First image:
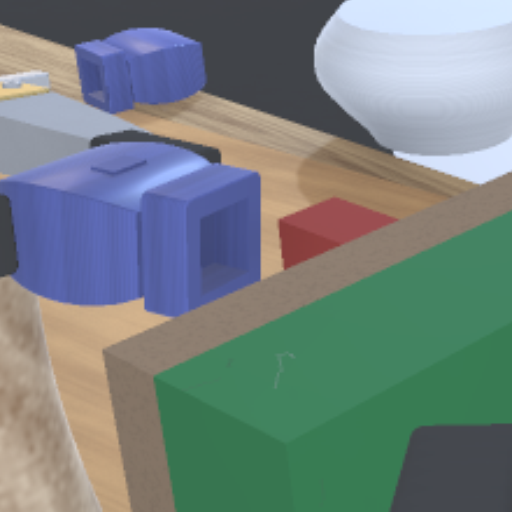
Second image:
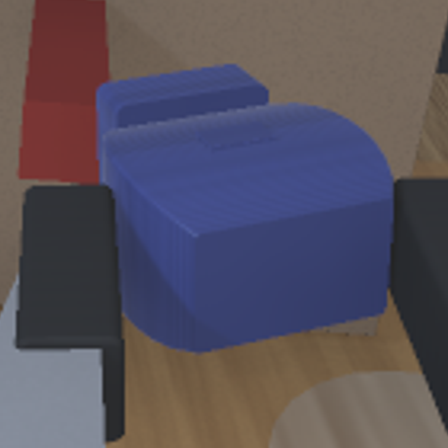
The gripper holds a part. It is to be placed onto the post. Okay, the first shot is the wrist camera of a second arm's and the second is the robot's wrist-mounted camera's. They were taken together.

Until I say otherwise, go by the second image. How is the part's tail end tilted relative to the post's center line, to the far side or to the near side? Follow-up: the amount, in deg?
Near side, 1 deg
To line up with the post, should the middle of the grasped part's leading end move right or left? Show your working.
Leading end at (169, 142), post at (64, 143)
Gap along the axis ≈ 4.0 mm
Pushed straight on, it lands at (167, 130)
Its miss has a component of 104.3 px right
Scale that way ≈ 6.74 px/mm
Offset = 104.3 / 6.74 = 15.5 mm
Final answer: Left
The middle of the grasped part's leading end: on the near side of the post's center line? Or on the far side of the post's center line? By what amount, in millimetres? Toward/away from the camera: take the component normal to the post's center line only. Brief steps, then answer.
The second image: leading end at (169, 142), post at (64, 143)
The first image: leading end at (225, 245), post at (310, 241)
Let g be the gap along the axis, d the offset away from the second image's camera, and s the offset to the right in the second image
s ≈ 15.5 mm
In the second image it looks -0.6 mm out along the axis: 0.45 g + 0.89 d - 0.09 s = -0.6
In the first image it looks 13.1 mm out along the axis: 0.69 g - 0.32 d + 0.65 s = 13.1
Solving: g = 3.9 mm, d = -1.1 mm
Final answer: Near side, 1.1 mm
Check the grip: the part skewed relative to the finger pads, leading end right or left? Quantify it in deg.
Left, 17 deg
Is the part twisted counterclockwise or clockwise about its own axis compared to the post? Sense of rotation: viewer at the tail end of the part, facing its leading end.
Counterclockwise
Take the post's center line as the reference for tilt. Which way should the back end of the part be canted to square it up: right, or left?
It should be canted left.
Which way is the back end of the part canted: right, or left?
It's canted right.
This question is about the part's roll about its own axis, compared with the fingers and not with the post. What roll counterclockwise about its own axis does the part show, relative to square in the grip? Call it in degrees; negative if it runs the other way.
1
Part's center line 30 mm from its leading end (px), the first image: (84, 213)
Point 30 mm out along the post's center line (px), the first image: (207, 201)
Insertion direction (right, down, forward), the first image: [0.78, 0.26, -0.57]
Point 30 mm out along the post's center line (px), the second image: (60, 251)
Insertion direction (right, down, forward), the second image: [0.04, -0.38, 0.92]
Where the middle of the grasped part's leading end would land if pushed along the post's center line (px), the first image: (239, 251)
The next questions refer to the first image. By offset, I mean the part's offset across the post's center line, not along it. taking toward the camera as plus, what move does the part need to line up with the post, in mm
-14.2 mm
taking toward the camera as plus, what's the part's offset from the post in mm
+14.2 mm
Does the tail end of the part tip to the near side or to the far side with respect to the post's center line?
Near side
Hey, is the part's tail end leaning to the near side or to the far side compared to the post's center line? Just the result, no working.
Near side
